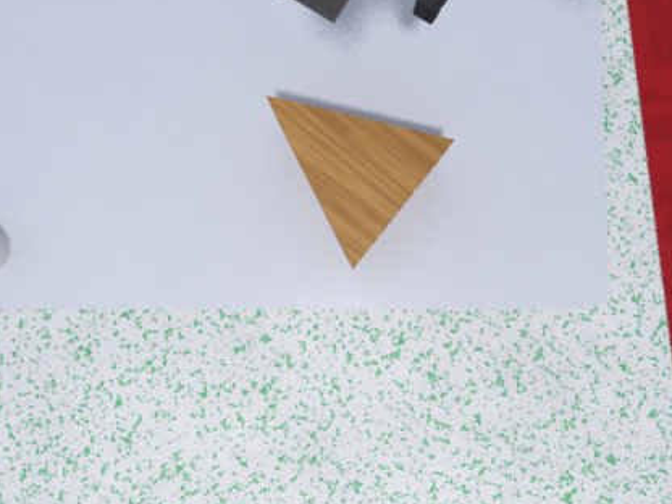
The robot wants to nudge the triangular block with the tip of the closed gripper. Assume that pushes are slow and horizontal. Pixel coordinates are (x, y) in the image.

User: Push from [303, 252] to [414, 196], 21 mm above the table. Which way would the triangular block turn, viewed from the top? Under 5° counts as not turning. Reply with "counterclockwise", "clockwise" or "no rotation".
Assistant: counterclockwise
